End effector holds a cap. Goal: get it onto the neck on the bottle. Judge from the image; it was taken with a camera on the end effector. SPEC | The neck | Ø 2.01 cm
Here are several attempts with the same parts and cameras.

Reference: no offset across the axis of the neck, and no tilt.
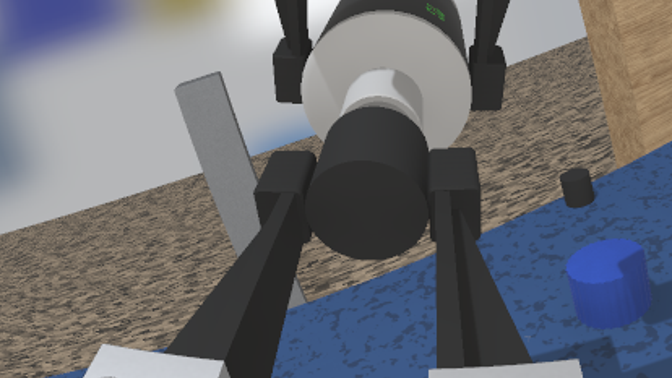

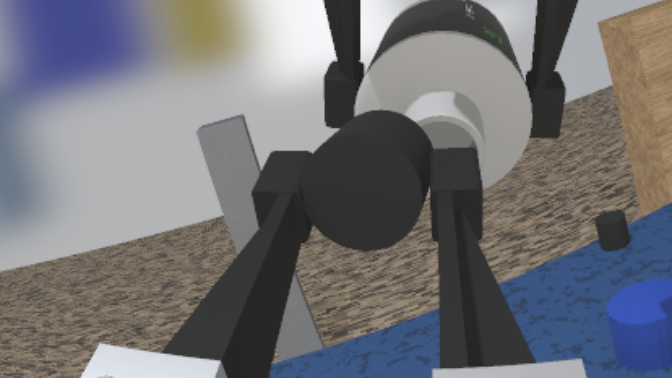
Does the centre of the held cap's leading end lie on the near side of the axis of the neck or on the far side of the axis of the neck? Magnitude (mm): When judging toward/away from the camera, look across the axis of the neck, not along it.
far side, 2.4 mm
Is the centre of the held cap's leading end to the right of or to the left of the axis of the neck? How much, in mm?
left, 12.5 mm

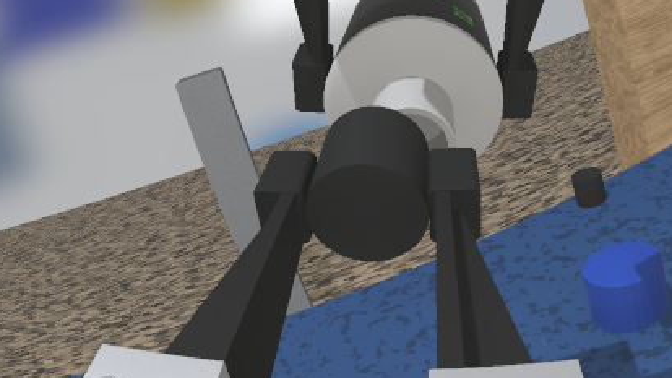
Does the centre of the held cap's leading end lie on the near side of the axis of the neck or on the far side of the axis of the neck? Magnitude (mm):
far side, 1.2 mm
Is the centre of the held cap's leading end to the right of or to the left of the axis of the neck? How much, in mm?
left, 7.5 mm

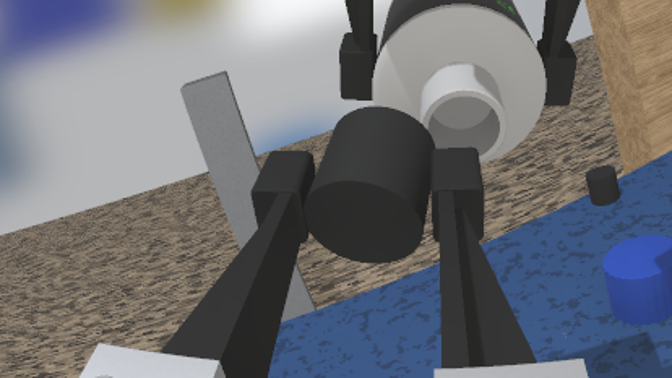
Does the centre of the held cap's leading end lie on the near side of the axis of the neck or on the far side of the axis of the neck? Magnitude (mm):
far side, 1.2 mm
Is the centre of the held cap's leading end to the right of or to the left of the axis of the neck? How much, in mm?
left, 17.9 mm

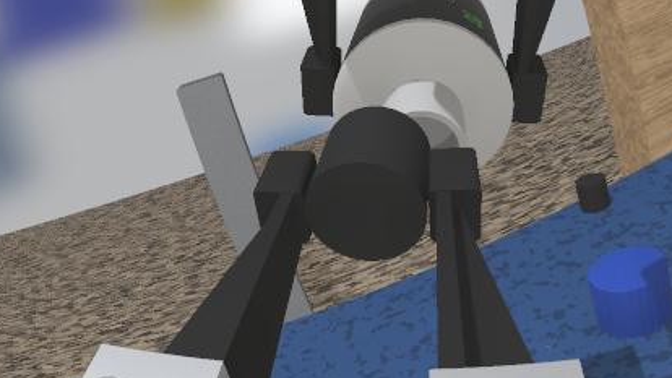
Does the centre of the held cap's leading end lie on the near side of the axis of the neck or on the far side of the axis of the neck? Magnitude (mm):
far side, 1.3 mm
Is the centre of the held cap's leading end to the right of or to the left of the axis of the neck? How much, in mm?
left, 9.4 mm

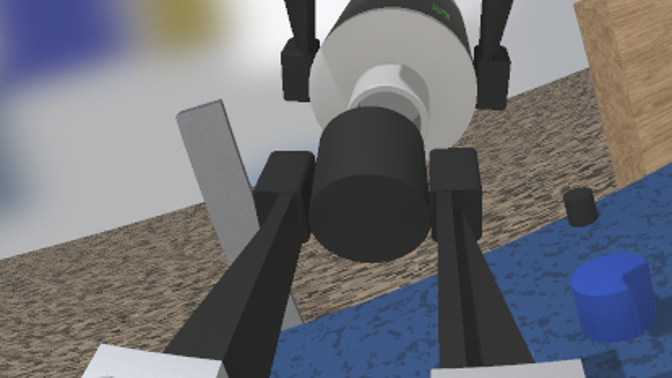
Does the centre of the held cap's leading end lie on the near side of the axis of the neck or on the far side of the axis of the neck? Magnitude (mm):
far side, 1.5 mm
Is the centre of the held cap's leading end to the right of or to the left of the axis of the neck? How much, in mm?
left, 2.2 mm

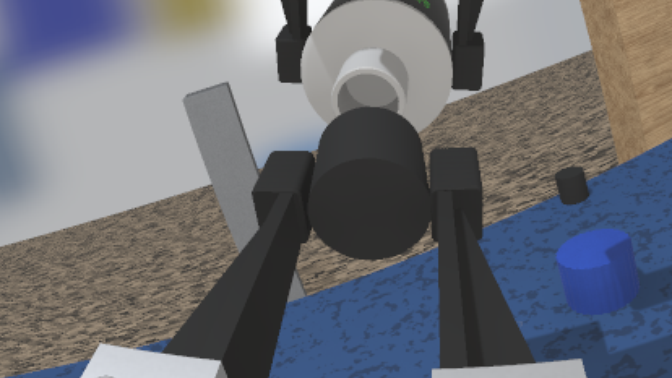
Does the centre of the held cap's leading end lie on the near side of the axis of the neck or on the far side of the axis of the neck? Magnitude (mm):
near side, 1.1 mm
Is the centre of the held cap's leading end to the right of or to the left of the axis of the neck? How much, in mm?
right, 3.6 mm
